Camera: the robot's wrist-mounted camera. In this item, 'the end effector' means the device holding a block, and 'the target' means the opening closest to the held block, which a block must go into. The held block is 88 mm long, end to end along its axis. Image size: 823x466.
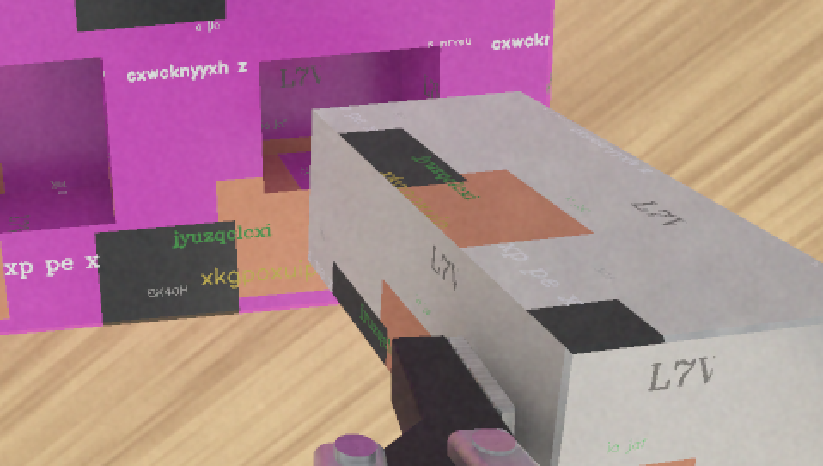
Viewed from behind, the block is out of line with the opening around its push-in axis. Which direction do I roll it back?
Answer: Counterclockwise
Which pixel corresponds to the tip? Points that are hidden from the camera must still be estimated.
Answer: (410, 175)
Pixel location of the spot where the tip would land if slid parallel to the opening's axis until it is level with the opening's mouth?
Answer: (350, 116)
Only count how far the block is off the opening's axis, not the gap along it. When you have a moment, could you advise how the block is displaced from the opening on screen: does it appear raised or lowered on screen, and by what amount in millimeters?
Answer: Raised, 1 mm
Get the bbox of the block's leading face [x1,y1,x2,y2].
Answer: [309, 93, 514, 255]
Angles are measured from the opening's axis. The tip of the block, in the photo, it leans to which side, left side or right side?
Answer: left
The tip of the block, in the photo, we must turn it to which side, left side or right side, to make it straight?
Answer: right
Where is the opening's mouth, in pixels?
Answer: (350, 120)
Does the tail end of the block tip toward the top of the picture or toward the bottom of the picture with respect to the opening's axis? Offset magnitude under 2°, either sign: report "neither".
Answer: Down
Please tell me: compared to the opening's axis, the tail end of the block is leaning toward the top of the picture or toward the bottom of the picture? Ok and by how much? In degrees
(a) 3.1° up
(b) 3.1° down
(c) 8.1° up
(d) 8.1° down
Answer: b
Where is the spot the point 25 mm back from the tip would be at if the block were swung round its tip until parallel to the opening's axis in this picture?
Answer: (457, 221)
